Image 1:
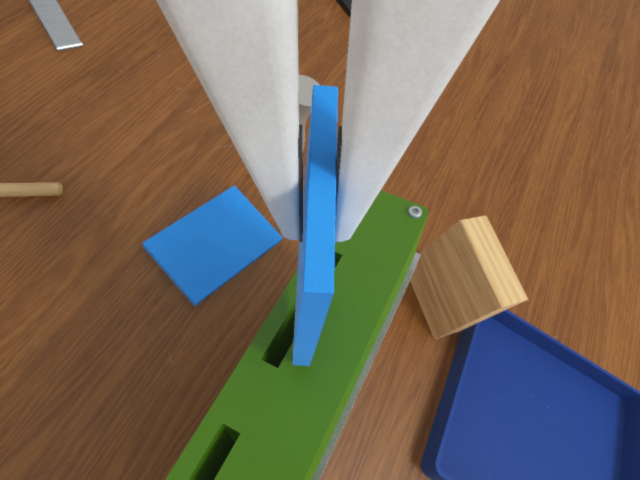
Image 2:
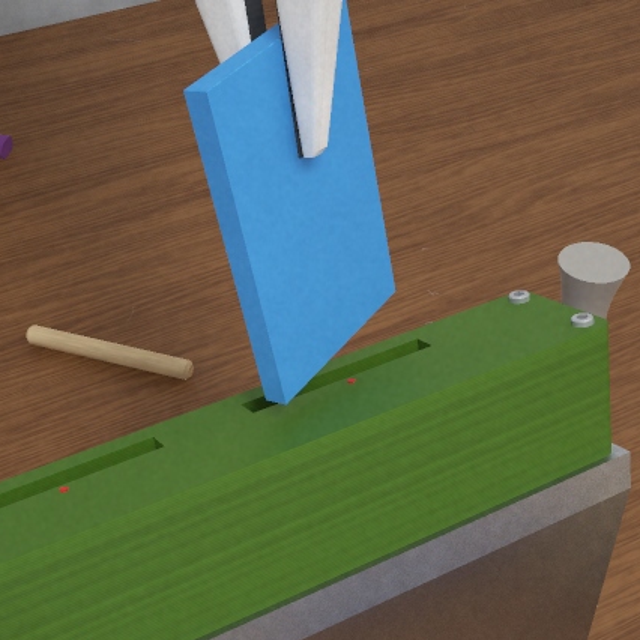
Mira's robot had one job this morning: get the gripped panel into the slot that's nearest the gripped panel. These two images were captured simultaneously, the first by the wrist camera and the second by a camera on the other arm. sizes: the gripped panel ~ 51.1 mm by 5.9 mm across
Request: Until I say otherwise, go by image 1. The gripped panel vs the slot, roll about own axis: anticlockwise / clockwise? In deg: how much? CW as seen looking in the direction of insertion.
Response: 25° anticlockwise
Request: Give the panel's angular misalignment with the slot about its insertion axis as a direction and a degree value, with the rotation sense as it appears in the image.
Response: anticlockwise 25 deg
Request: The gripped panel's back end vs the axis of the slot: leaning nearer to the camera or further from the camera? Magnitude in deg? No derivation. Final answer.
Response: 10° nearer
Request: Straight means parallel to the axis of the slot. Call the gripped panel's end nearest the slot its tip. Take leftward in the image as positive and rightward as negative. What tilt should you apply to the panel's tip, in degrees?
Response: -3°
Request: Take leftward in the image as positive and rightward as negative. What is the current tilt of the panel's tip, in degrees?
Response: 3°
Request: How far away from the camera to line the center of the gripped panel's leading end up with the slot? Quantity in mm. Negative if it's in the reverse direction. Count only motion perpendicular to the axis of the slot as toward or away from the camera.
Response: 0.0
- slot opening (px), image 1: (304, 303)
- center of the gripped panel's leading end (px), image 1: (304, 292)
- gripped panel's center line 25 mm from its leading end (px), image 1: (308, 266)
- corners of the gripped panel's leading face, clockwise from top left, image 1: (300, 228), (315, 229), (309, 366), (292, 365)
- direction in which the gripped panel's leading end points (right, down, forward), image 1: [-0.08, 0.43, 0.90]
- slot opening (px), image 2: (338, 374)
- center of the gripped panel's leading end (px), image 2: (333, 344)
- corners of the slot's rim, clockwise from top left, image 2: (240, 404), (417, 338), (432, 345), (253, 413)
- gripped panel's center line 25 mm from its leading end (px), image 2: (314, 253)
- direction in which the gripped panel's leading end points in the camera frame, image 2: [0.19, 0.74, 0.65]
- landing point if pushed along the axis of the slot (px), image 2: (338, 374)
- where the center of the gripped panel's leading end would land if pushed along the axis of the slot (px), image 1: (304, 303)
